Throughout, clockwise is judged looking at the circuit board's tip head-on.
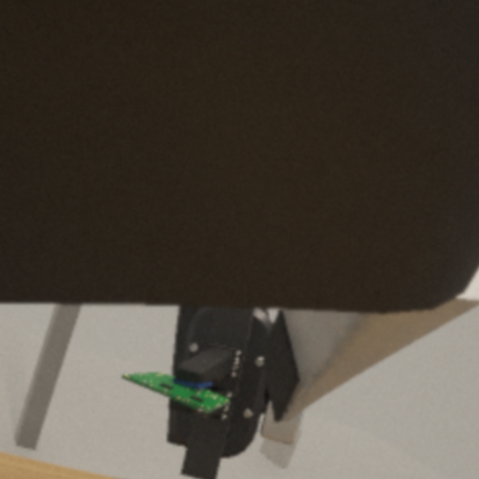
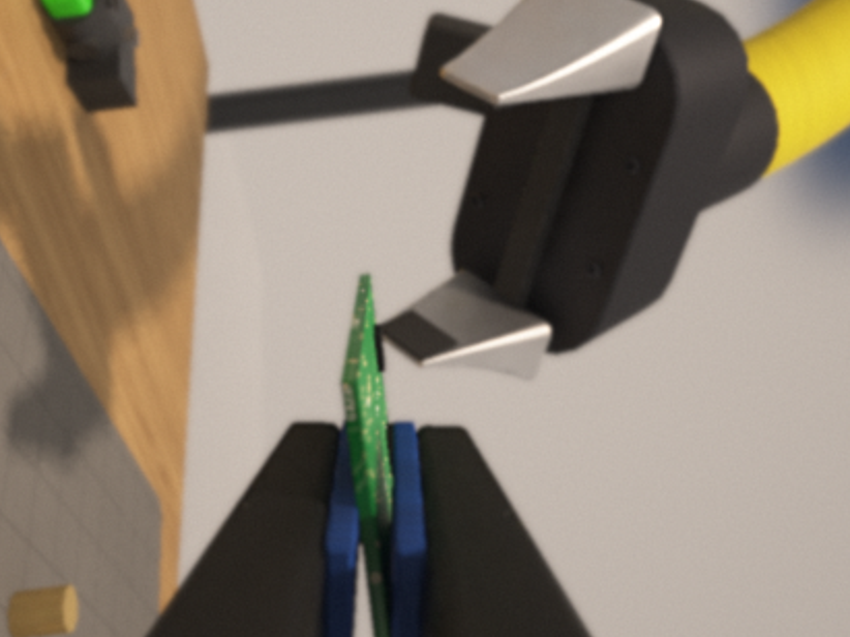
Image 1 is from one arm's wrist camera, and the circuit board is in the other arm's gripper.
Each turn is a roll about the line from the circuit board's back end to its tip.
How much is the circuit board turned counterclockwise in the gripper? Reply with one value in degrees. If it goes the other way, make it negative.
-8.5

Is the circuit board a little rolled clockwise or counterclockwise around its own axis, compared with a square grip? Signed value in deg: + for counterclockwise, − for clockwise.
-8.5
